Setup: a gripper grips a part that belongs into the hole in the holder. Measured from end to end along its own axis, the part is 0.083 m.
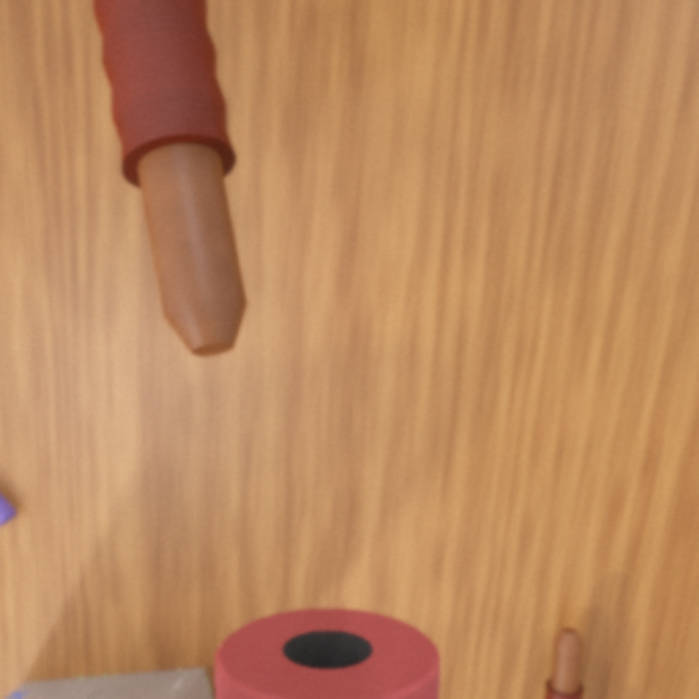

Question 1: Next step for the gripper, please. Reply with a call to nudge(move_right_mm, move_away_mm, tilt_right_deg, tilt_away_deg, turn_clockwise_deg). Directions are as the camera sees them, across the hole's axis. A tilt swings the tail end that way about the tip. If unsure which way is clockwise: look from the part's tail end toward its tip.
nudge(8.9, -6.8, 9, -19, 0)
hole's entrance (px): [327, 648]
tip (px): [212, 349]
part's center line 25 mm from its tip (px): [161, 64]
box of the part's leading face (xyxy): [191, 342, 234, 356]
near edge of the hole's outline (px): [331, 669]
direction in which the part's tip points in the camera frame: [0.19, 0.98, -0.08]
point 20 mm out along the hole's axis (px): [327, 404]

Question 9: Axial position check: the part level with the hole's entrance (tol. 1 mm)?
no
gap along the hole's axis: 24 mm
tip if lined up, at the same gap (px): [327, 354]
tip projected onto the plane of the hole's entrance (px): [222, 619]
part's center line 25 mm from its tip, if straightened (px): [201, 10]
